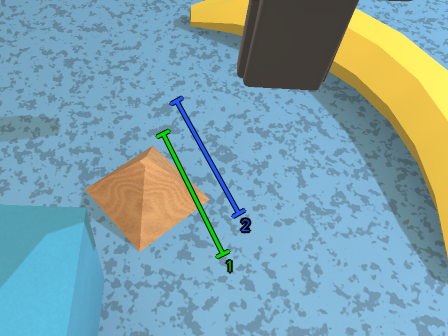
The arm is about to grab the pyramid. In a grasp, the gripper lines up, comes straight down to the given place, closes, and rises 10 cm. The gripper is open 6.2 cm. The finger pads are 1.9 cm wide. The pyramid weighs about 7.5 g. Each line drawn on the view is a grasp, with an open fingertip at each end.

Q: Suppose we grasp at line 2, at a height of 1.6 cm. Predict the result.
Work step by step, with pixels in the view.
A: Open fingertips: (176, 100) and (238, 213)
Way in: clear.
Between the pads: nothing. They close 0.8 cm to the side of it.
Answer: The fingers miss it, and close on air.
